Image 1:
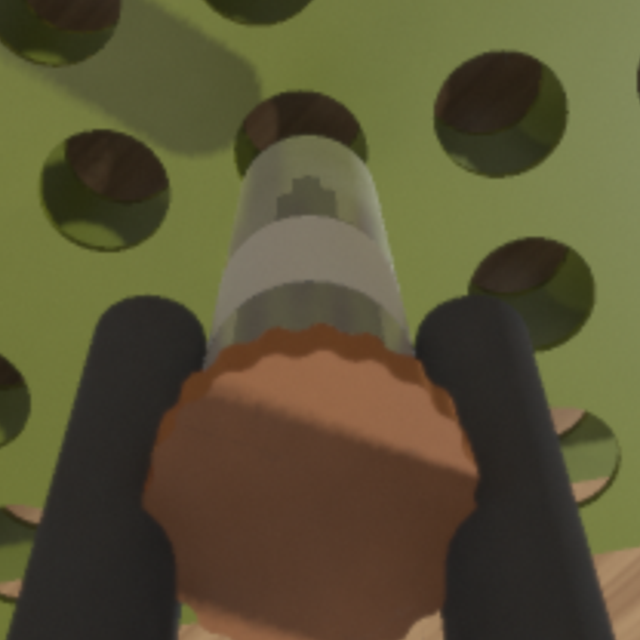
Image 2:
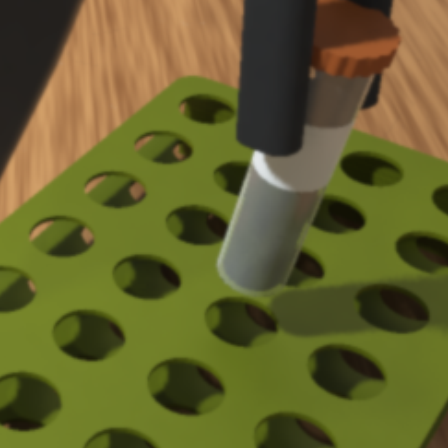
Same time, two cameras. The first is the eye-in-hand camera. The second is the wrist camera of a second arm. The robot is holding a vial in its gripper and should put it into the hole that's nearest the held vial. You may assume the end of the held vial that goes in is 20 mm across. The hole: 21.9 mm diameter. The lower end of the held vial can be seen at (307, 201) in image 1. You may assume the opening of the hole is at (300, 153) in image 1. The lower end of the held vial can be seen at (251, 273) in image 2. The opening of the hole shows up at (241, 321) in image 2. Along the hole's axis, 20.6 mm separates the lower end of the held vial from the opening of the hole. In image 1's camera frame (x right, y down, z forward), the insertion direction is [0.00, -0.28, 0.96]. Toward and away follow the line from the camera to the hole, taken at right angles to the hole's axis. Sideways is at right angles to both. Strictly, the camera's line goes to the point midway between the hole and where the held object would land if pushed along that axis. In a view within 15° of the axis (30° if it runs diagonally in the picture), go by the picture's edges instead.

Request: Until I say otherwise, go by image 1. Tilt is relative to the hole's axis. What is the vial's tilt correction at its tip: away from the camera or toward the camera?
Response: The tip needs 7° toward the camera.

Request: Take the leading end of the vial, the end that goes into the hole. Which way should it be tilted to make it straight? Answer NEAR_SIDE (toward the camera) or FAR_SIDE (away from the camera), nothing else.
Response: NEAR_SIDE

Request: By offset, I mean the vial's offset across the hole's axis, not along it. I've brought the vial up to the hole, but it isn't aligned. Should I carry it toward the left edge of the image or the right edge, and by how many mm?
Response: The left edge, 1.2 mm

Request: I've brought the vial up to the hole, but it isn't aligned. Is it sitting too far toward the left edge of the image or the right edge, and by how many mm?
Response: The right edge, 1.2 mm
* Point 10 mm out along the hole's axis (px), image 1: (300, 176)
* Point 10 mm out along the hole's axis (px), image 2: (246, 297)
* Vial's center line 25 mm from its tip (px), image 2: (274, 210)
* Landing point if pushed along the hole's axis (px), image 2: (240, 323)
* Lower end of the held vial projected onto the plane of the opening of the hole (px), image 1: (308, 151)
